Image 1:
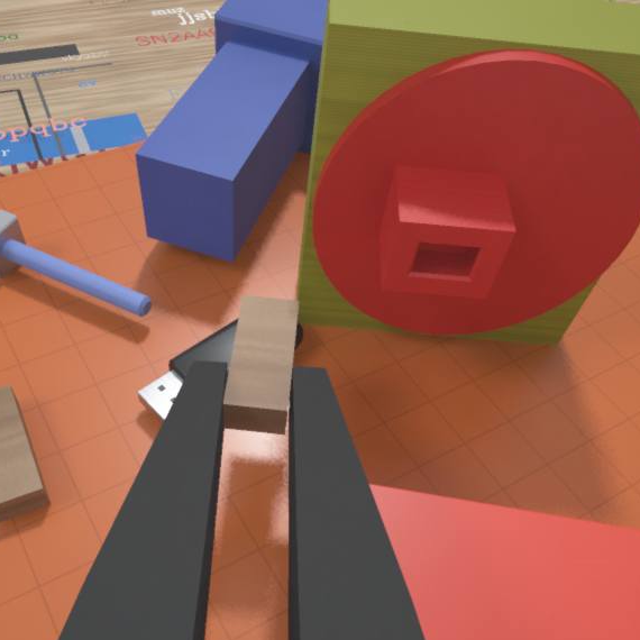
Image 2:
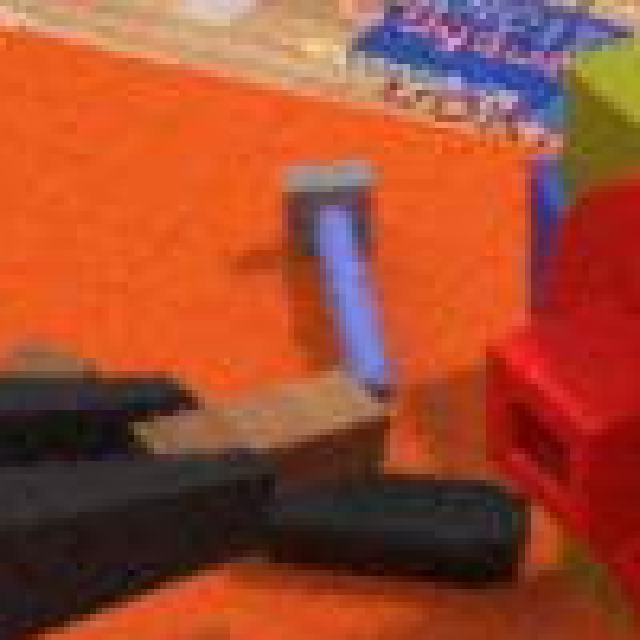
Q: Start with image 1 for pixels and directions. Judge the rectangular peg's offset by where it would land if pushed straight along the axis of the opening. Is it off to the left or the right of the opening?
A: left
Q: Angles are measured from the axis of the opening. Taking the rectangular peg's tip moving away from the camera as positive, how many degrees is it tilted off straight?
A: 4°
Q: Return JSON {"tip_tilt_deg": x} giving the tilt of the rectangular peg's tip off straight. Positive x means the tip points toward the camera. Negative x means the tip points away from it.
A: {"tip_tilt_deg": -4}
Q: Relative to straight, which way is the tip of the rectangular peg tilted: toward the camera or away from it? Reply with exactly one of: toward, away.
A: away
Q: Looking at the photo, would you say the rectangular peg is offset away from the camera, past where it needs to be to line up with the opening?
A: Yes
